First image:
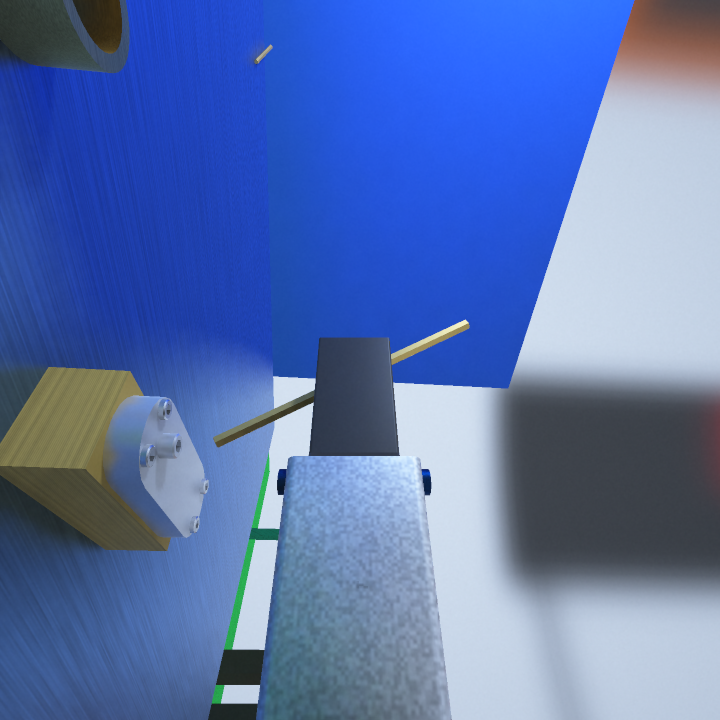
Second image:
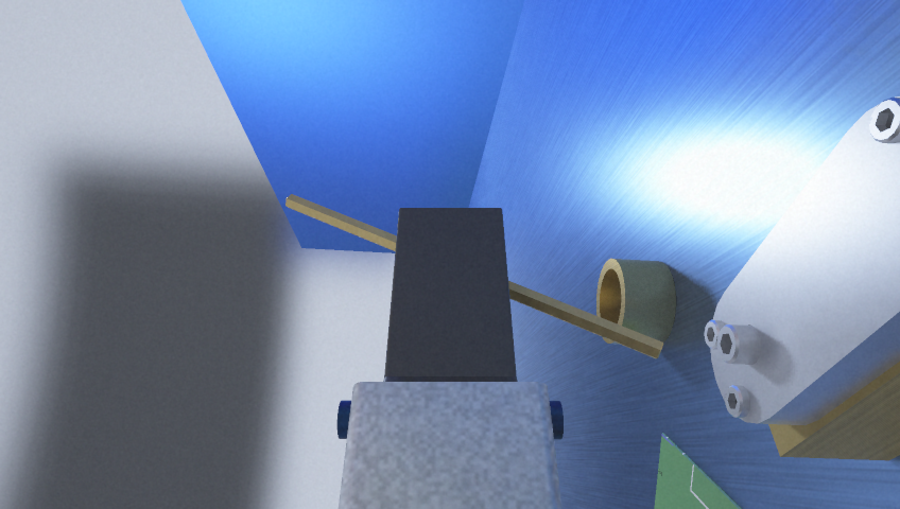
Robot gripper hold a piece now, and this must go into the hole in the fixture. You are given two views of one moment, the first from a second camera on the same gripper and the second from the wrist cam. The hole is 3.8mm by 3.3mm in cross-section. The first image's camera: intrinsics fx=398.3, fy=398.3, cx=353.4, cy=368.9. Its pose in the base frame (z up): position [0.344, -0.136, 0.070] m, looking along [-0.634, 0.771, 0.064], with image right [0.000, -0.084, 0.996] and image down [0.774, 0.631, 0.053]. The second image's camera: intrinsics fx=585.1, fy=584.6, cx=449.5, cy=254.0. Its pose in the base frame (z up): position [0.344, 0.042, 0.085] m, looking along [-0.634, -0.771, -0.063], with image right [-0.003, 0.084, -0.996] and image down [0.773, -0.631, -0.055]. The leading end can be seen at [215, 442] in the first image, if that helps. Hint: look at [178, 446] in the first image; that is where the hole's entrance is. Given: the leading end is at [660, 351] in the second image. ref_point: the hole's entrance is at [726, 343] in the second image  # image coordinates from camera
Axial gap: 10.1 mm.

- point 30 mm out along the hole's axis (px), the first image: [293, 450]
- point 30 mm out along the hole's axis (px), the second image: [548, 335]
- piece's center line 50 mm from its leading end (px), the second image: [410, 249]
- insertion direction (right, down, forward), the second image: [1.00, 0.06, 0.06]
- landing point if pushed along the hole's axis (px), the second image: [718, 353]
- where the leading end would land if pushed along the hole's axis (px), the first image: [175, 441]

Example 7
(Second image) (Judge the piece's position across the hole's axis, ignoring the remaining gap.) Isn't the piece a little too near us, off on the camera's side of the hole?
No

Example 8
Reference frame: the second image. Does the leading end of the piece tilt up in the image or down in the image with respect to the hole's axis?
down

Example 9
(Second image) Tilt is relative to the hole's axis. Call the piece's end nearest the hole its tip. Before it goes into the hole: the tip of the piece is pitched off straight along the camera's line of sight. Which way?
Toward the lens

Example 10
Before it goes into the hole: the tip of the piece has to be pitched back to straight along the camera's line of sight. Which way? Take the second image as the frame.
Away from the lens

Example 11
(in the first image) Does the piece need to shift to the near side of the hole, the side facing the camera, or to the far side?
far

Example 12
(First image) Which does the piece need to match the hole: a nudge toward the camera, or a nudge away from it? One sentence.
It needs a nudge away from the camera.
